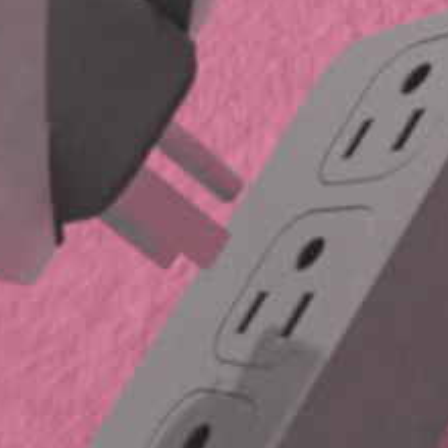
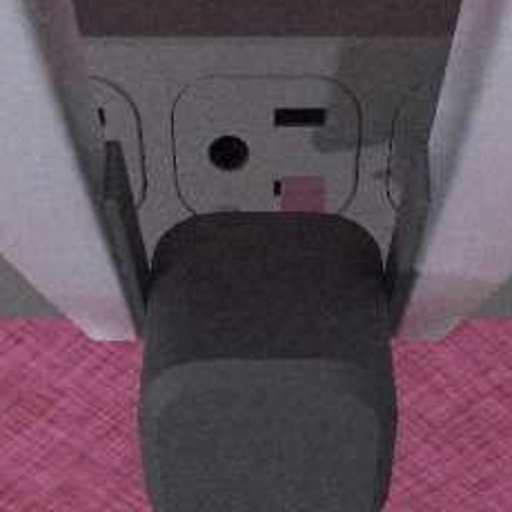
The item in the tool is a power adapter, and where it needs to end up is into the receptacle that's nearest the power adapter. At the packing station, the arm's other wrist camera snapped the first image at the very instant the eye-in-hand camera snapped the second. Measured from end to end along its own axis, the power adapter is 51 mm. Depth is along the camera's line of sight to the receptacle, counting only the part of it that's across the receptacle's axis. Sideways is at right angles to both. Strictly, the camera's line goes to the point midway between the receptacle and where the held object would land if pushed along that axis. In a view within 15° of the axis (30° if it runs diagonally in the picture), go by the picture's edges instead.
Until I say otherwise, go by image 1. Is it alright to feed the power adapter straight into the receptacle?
Yes. It's lined up and straight, so guide it straight in.
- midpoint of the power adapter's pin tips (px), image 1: (215, 225)
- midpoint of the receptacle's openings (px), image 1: (289, 285)
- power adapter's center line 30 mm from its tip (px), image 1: (57, 97)
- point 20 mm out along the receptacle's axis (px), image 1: (193, 206)
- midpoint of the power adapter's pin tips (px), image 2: (266, 215)
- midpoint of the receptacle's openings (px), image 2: (266, 153)
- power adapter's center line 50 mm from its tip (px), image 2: (267, 467)
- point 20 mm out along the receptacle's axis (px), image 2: (266, 232)
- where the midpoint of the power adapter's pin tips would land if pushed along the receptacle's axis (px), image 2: (266, 155)
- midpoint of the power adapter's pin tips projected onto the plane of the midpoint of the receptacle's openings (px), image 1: (288, 285)
